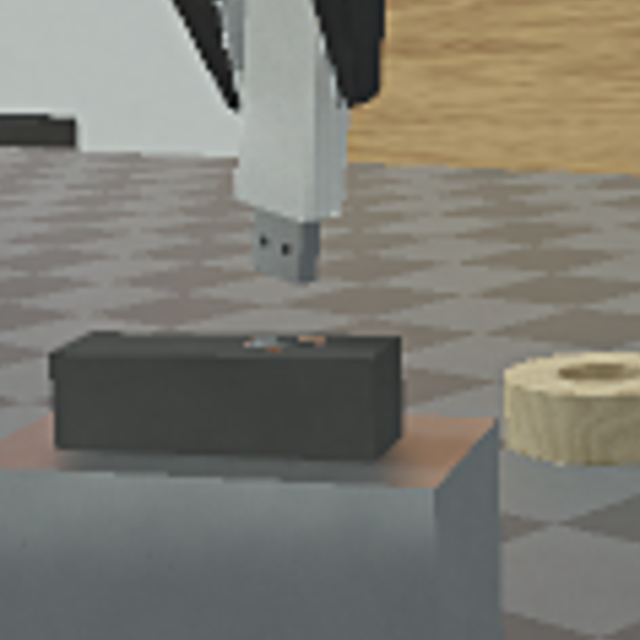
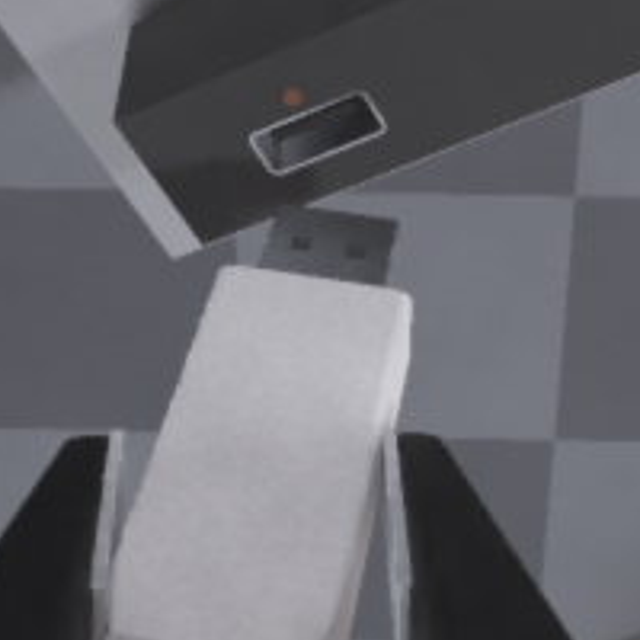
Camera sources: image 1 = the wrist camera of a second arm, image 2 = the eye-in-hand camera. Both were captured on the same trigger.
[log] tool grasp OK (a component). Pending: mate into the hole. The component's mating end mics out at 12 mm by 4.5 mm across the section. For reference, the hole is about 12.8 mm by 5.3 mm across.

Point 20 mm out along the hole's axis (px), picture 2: (314,268)
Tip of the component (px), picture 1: (283,275)
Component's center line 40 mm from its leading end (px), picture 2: (244,554)
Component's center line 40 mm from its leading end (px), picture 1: (298,42)
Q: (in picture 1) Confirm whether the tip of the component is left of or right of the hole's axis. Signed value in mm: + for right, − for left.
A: 0.4
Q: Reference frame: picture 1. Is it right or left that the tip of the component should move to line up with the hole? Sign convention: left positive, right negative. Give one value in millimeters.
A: 0.4
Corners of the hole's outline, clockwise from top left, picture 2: (250,137), (361,92), (384,129), (275,173)
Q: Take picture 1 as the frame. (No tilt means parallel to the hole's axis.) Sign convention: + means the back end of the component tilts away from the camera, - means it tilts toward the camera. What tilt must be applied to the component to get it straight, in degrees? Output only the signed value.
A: +8
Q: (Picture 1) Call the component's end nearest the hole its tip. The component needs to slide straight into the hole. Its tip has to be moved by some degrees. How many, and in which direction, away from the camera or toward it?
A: 8 degrees, toward the camera.
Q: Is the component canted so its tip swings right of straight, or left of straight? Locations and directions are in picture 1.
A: Left
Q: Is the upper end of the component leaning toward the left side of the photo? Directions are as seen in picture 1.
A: No
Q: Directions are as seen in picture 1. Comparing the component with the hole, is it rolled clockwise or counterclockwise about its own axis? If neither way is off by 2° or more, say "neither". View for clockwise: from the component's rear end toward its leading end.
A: Clockwise
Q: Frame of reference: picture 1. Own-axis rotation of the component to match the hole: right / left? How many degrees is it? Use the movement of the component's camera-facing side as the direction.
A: Right, 28°
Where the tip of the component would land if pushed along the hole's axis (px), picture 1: (286,339)
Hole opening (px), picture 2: (317,133)
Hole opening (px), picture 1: (284,343)
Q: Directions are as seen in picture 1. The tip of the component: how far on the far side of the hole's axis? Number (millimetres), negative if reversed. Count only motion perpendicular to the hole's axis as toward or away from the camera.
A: 3.5
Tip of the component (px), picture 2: (339,228)
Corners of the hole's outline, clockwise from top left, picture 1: (244,346), (254,340), (325,341), (316,347)
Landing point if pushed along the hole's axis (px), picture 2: (340,154)
